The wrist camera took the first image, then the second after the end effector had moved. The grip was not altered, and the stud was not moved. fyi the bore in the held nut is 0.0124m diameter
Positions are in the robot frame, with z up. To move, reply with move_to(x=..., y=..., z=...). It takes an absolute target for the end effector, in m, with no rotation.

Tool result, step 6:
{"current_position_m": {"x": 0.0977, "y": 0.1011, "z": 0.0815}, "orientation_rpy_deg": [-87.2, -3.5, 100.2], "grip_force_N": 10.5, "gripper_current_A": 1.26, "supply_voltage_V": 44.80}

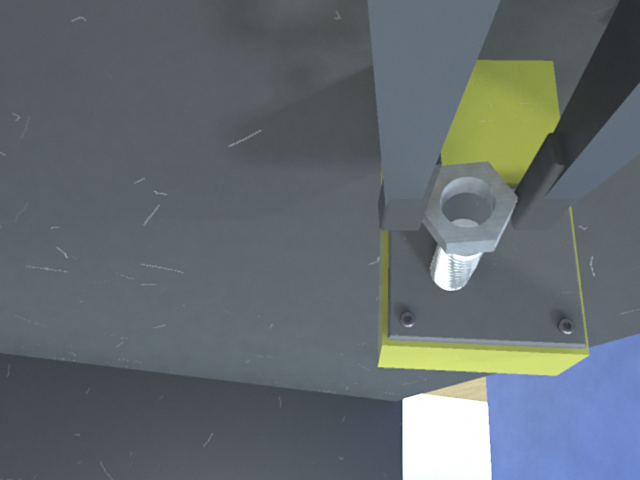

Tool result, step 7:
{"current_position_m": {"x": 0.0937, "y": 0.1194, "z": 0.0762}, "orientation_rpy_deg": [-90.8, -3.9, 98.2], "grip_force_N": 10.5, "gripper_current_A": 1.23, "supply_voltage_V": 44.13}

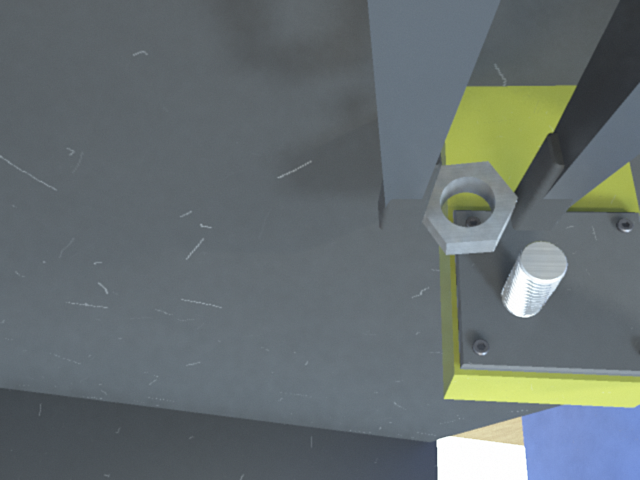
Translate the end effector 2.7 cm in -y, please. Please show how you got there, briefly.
Now at {"x": 0.0937, "y": 0.1194, "z": 0.0762}
Move by {"x": 0.0000, "y": -0.0270, "z": 0.0000}
x: 0.0937 + 0.0000 = 0.0937
y: 0.1194 - 0.0270 = 0.0924
z: 0.0762 + 0.0000 = 0.0762
Answer: move_to(x=0.0937, y=0.0924, z=0.0762)
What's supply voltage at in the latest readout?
44.13 V
